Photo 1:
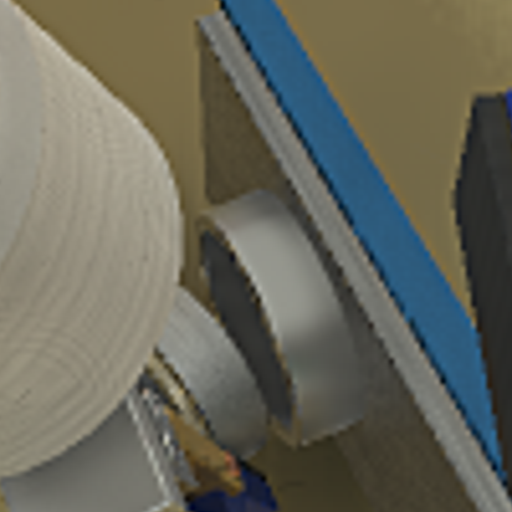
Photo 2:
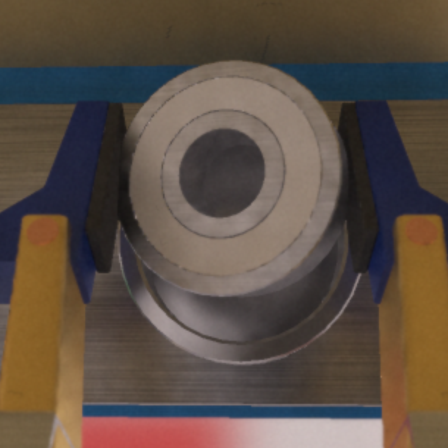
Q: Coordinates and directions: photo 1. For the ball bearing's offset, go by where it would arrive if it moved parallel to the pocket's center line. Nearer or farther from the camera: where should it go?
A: nearer

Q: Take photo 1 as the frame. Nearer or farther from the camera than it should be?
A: farther

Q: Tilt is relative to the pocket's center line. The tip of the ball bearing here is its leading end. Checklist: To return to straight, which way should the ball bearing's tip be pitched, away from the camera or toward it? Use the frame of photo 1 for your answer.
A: The tip should be pitched 12° toward the camera.

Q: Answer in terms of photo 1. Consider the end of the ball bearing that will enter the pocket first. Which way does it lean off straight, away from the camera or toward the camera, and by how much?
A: Away from the camera, 12°

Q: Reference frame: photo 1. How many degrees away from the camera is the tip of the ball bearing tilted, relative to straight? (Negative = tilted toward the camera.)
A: 12°

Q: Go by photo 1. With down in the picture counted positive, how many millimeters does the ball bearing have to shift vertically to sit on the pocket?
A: -2.3 mm

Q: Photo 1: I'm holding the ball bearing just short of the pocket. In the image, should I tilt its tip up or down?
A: Down

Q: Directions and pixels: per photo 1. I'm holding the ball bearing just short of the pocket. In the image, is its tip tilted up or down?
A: Up

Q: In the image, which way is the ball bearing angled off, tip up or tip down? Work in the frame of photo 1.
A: Tip up
